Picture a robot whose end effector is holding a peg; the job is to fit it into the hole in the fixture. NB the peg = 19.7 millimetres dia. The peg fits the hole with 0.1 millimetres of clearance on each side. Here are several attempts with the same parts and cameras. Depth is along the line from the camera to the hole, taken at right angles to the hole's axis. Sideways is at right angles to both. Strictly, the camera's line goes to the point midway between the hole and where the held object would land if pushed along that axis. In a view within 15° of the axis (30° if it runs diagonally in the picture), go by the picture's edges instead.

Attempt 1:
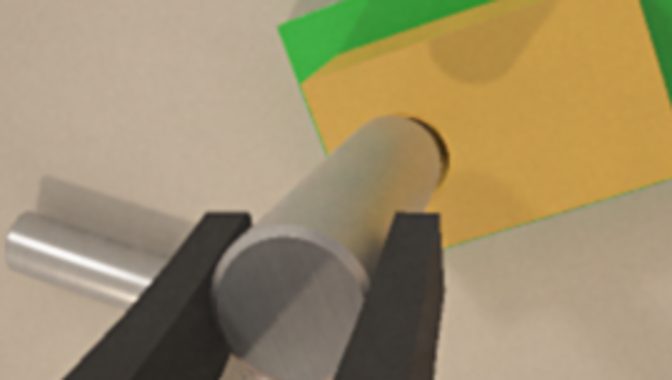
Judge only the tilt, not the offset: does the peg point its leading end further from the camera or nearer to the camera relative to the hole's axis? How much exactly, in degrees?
further, 6°

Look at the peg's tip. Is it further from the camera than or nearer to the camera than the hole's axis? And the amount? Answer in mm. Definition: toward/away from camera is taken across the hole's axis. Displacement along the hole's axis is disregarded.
nearer, 6.3 mm

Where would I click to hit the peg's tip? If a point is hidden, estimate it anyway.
(392, 163)

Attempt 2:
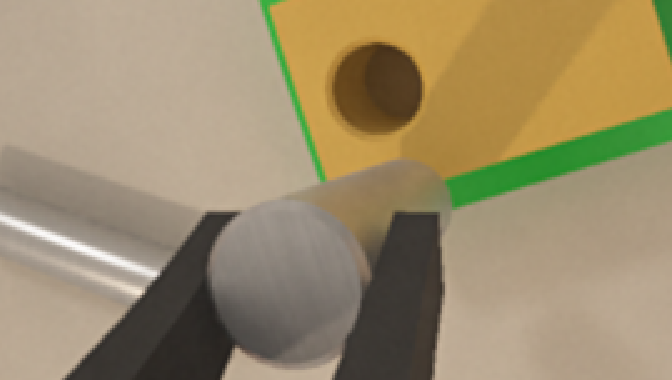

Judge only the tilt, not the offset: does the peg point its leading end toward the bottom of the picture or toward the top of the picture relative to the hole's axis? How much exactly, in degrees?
down, 6°

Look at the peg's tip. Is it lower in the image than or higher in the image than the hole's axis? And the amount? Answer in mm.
lower, 23.0 mm

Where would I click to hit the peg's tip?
(404, 207)

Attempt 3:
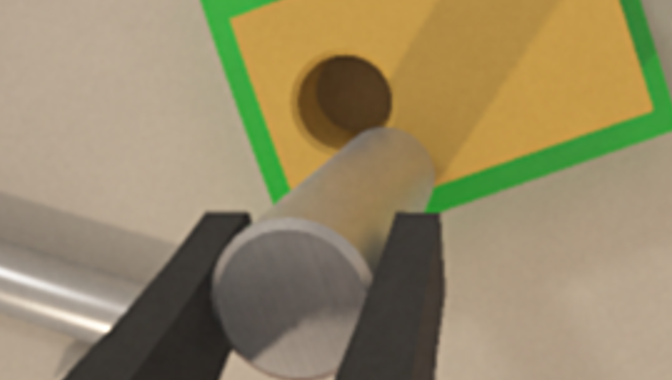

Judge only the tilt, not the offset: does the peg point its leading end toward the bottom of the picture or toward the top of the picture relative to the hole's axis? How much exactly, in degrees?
0°

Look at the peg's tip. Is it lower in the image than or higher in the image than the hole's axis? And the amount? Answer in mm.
lower, 14.4 mm

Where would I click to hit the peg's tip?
(386, 174)

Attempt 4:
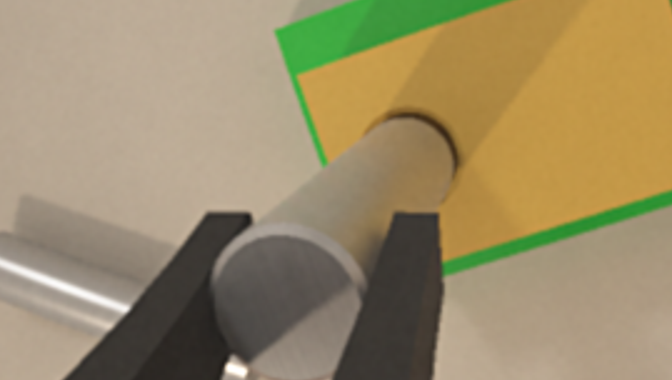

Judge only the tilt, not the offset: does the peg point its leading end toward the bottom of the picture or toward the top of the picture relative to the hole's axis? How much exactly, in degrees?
0°

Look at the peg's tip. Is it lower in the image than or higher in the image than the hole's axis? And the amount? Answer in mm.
0.0 mm

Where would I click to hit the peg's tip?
(405, 165)

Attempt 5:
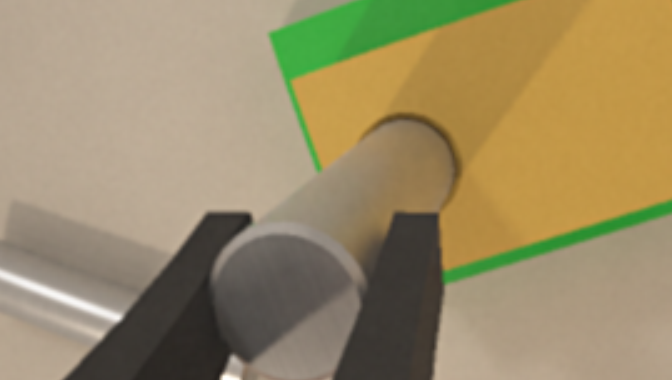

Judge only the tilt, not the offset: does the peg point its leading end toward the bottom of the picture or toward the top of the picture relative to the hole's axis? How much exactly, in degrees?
0°

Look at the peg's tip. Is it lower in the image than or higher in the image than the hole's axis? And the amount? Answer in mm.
0.0 mm

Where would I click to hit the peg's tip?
(406, 167)

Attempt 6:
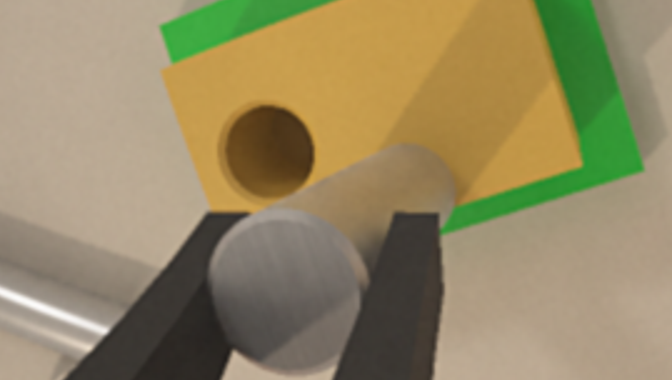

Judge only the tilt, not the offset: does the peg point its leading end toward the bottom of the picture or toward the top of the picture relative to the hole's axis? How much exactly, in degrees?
down, 5°

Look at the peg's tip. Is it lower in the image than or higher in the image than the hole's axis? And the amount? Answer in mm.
lower, 7.7 mm

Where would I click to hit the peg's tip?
(408, 191)

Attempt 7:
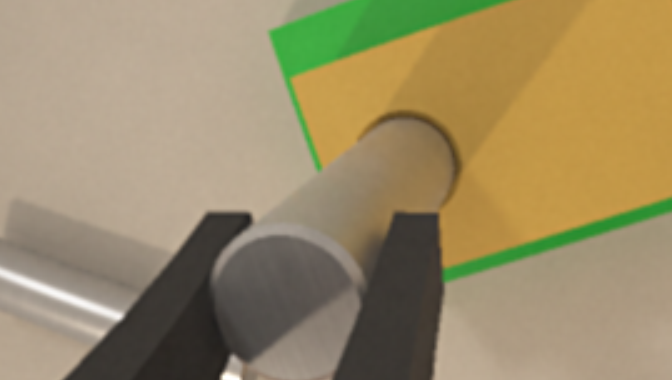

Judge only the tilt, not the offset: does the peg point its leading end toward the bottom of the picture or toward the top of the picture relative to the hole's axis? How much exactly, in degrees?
0°

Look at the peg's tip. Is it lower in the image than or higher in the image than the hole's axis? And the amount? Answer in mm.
lower, 0.1 mm

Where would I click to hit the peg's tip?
(406, 165)

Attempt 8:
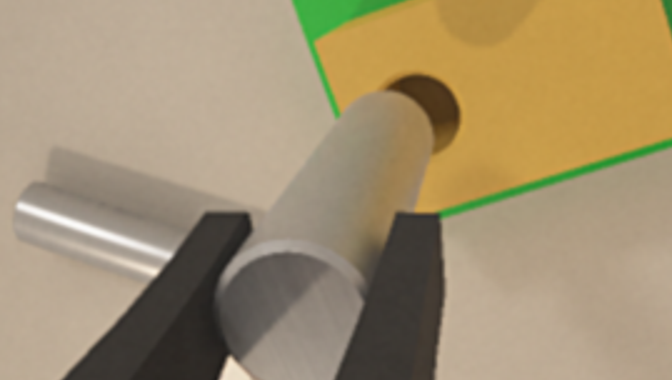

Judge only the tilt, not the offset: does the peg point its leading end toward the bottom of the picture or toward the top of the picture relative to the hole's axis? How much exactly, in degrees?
0°

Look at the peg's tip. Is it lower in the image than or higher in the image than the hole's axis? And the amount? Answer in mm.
higher, 2.3 mm

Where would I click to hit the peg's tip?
(384, 137)
